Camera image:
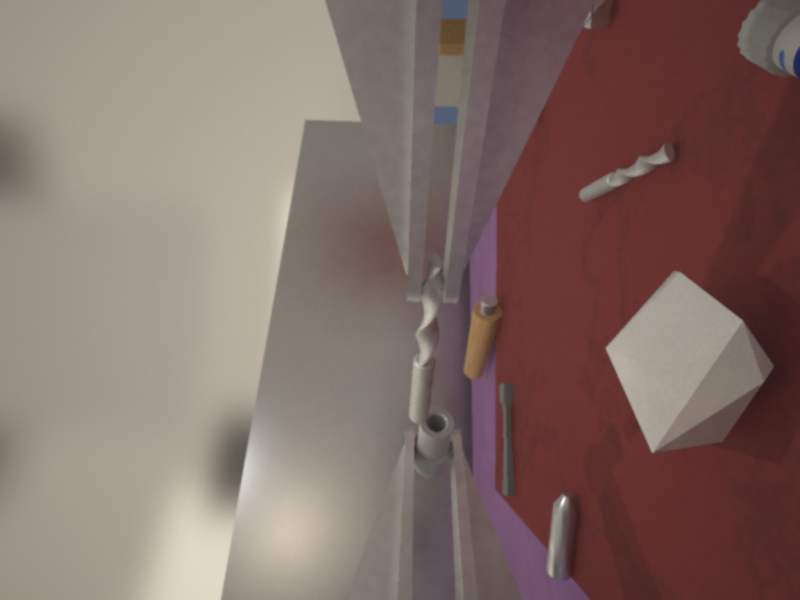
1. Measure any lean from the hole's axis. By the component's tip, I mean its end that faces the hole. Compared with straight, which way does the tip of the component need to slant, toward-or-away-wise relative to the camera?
Away from the camera

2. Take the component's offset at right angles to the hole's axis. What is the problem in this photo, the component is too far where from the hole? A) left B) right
A

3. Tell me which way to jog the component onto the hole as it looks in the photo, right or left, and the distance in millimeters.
Right, 7.2 millimeters

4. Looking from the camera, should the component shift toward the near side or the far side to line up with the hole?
Far side

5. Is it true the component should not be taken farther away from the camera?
No

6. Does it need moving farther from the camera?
Yes.
